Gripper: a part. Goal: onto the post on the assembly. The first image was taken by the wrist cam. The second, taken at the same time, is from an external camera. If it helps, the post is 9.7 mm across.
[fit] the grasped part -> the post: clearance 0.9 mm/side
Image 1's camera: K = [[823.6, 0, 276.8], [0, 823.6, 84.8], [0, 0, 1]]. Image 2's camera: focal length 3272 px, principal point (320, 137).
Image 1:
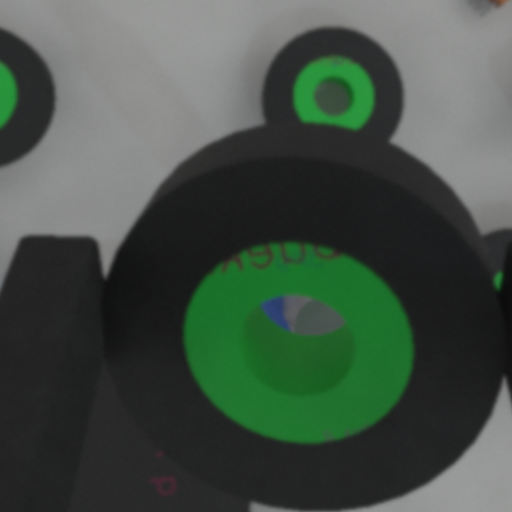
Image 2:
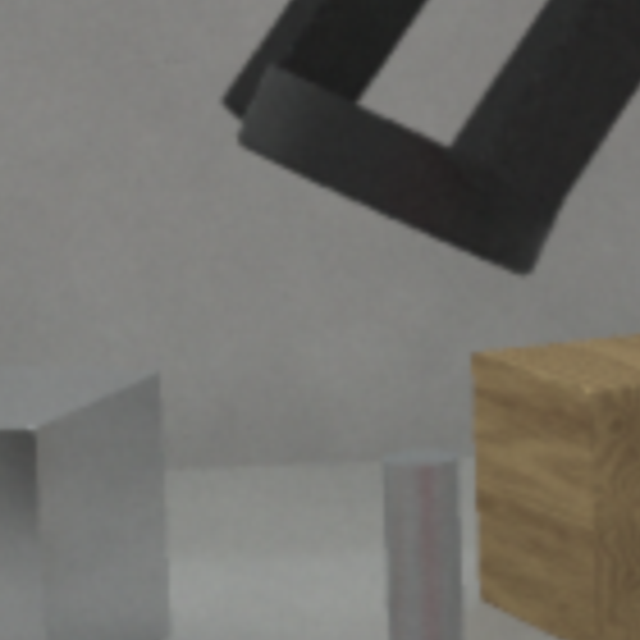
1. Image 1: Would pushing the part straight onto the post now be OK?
No. Swing the part's rear end 11 degrees to the right and 25 degrees toward the top of the picture, pivoting on its leading end. Move the part 6.0 mm to the right and 8.9 mm toward the bottom of the picture. Then push it straight on.
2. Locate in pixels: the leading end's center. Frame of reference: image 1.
(307, 290)
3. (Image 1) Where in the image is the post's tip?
(327, 328)
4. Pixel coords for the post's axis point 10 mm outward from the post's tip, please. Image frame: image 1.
(335, 339)
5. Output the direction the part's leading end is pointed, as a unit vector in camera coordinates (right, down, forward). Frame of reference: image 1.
[0.13, -0.29, 0.95]
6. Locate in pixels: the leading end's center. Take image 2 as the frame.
(380, 210)
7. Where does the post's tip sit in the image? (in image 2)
(420, 457)
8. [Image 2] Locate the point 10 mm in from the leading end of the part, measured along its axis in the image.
(415, 136)
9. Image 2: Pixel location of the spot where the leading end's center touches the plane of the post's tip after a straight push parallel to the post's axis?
(390, 474)
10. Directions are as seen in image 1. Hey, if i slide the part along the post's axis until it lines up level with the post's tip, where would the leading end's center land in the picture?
(286, 267)
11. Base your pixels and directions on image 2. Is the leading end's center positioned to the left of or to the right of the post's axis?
Left
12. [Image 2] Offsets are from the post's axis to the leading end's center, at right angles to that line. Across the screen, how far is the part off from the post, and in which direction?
3.8 mm to the left
